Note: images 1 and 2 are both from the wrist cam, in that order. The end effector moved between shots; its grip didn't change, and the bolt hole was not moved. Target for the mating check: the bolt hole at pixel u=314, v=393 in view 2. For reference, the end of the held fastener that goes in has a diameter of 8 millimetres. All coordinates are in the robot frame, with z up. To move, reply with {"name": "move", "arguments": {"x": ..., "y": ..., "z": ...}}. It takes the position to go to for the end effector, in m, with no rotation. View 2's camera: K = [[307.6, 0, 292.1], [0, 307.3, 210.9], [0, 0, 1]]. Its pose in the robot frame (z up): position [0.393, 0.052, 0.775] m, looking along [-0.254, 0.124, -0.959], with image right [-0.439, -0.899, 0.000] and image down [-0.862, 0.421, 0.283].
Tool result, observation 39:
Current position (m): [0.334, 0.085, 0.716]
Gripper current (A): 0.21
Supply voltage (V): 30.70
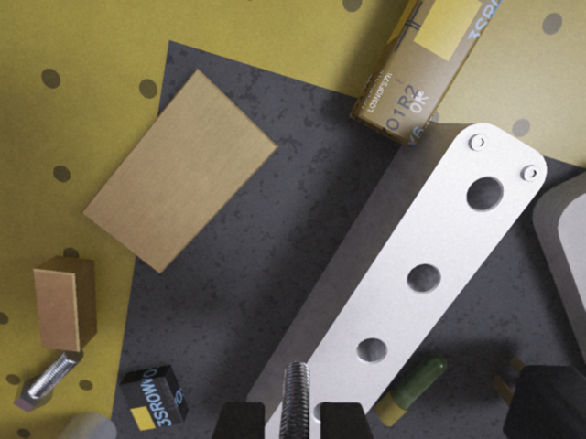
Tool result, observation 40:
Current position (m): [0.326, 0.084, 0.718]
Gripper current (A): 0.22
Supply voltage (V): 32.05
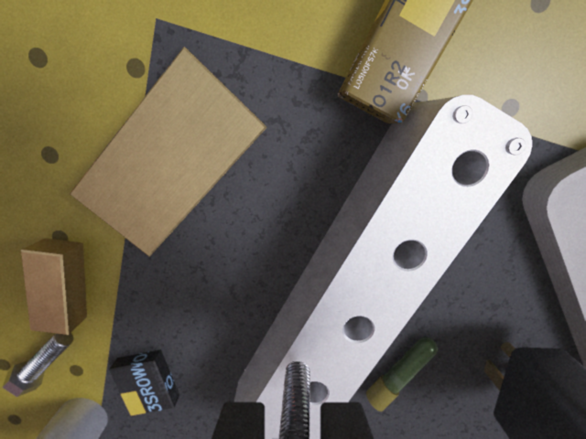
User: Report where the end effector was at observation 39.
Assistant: [0.334, 0.085, 0.716]
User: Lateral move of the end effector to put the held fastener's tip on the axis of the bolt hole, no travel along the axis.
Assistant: {"name": "move", "arguments": {"x": 0.310, "y": 0.085, "z": 0.718}}
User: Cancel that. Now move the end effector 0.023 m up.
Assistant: {"name": "move", "arguments": {"x": 0.326, "y": 0.084, "z": 0.741}}
